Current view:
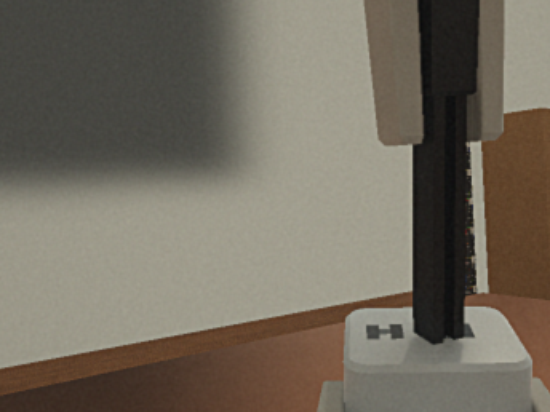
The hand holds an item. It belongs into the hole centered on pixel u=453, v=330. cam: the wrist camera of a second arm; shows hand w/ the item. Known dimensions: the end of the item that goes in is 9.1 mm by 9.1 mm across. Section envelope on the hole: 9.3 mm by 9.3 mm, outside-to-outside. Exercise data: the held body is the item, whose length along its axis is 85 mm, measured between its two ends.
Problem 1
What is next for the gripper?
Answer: Roll the item 26.7° clockwise, as seen from its back end. Move the item 3.8 mm right and 5.4 mm farther from the camera. Then push it straight in.
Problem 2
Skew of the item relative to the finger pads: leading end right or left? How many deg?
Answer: 0.0°
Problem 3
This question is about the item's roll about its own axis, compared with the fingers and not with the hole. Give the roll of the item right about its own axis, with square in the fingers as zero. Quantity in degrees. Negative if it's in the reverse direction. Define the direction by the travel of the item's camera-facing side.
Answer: 9.6
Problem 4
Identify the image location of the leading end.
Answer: (438, 334)
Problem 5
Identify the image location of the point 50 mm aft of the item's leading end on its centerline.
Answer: (439, 132)
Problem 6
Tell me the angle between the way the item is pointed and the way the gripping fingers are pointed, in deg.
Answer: 7.1°
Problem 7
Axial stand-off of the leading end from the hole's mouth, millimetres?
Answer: 1.0 mm
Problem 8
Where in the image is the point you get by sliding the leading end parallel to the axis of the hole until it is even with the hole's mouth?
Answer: (438, 338)
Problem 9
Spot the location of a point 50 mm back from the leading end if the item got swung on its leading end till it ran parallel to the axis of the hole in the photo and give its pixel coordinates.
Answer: (439, 132)
